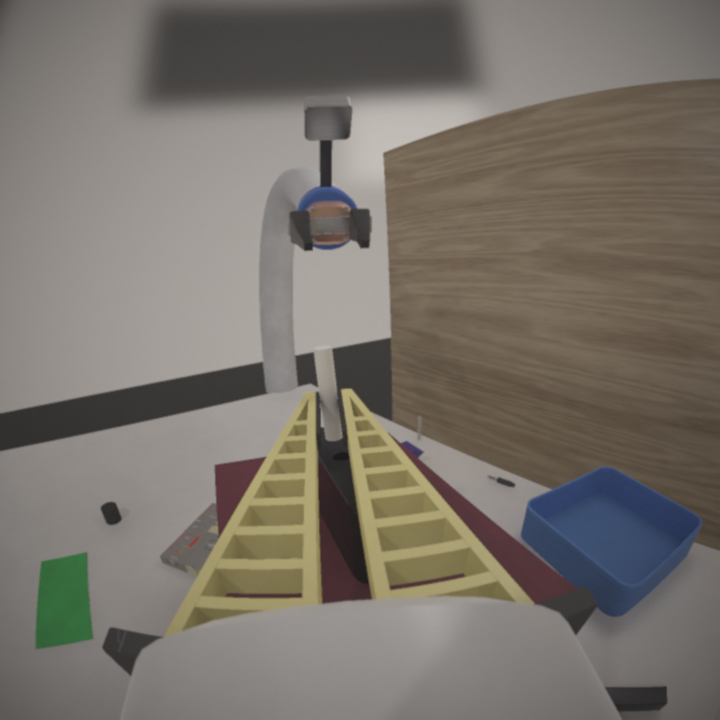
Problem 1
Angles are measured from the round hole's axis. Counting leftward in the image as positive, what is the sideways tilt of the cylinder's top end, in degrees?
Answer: 3.0°
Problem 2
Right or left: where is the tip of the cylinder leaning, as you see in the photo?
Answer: right
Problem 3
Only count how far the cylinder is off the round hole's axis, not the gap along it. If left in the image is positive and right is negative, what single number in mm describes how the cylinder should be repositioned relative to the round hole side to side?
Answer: -2.8 mm
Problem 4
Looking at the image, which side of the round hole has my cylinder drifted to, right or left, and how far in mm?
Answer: Left, 2.8 mm
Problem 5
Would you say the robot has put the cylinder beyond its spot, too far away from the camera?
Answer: Yes
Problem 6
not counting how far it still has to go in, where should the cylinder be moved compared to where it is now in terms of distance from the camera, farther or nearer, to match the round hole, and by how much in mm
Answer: nearer, 3.3 mm
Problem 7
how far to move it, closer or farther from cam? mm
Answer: closer, 3.3 mm
